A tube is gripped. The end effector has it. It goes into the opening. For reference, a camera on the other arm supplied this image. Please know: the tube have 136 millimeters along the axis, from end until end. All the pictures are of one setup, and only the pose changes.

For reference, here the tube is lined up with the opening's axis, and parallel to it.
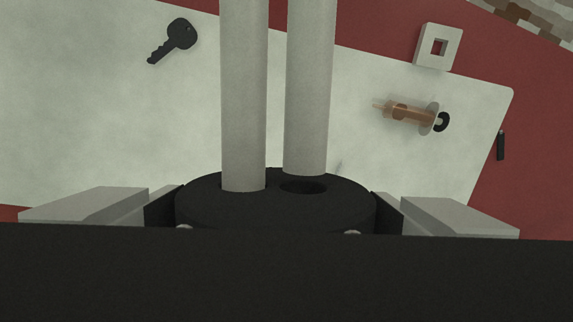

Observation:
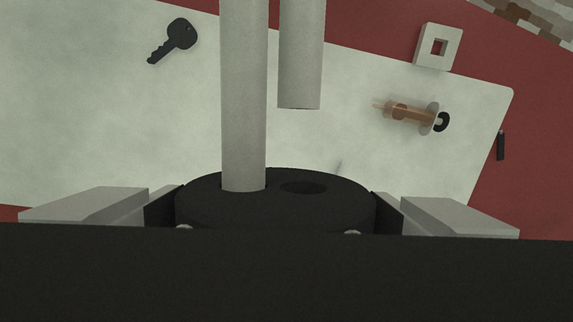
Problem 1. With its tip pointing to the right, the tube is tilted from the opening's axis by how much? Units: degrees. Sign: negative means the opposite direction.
0
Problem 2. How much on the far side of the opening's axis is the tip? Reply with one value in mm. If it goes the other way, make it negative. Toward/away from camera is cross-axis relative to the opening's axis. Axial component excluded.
5.4
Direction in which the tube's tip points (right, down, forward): [-0.04, 0.98, 0.18]
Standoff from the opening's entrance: 32.0 mm

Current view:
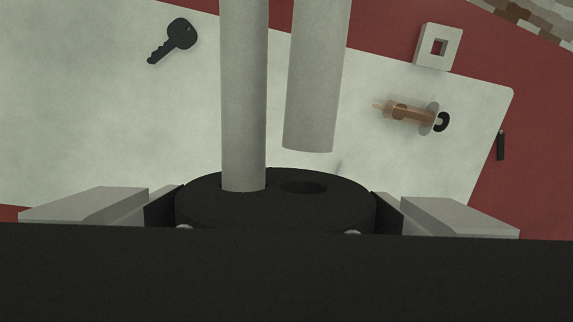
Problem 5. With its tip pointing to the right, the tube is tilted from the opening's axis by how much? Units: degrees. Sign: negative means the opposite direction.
-3
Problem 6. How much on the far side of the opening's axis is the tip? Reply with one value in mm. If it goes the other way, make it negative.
-13.0
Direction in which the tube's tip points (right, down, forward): [-0.09, 0.98, 0.20]
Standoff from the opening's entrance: 17.8 mm

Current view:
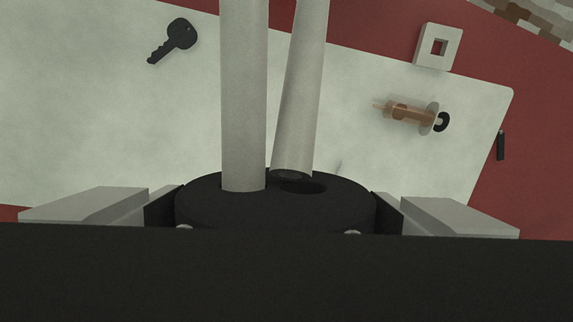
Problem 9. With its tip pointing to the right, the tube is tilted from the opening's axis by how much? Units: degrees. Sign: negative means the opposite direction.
-4
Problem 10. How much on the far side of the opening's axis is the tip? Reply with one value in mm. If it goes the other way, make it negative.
-0.3
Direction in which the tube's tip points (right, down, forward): [-0.13, 0.94, -0.31]
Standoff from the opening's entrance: 4.5 mm

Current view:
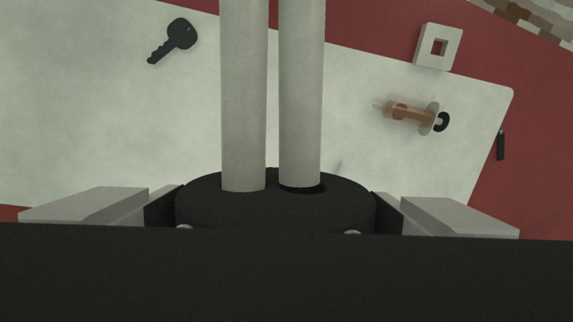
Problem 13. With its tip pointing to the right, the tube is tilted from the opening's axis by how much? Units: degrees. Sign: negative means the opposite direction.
2
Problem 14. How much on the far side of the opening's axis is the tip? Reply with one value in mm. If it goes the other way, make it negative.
4.0
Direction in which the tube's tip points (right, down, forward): [0.00, 0.98, 0.19]
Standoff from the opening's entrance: 1.1 mm

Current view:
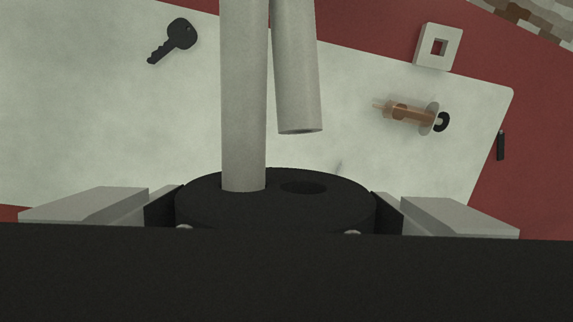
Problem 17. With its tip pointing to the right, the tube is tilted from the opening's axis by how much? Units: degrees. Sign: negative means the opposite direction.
7
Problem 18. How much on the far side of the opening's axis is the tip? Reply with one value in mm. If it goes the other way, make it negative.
-1.0
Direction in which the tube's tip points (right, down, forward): [0.07, 1.00, 0.01]
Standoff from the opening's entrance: 22.8 mm

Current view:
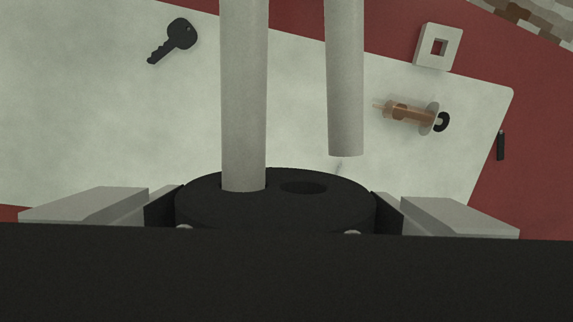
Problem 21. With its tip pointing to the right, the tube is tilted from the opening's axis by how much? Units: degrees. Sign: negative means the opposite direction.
5
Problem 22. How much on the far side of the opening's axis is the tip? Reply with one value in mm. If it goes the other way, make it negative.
29.7
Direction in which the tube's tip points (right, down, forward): [0.06, 0.98, 0.19]
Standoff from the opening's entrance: 10.6 mm

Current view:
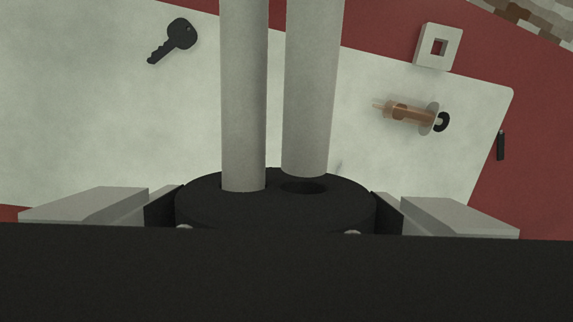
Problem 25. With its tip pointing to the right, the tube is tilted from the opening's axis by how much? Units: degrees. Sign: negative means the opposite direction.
-1
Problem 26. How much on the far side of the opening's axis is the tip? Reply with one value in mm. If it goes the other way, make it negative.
-6.0
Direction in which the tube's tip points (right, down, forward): [-0.04, 0.94, 0.33]
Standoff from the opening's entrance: 9.1 mm
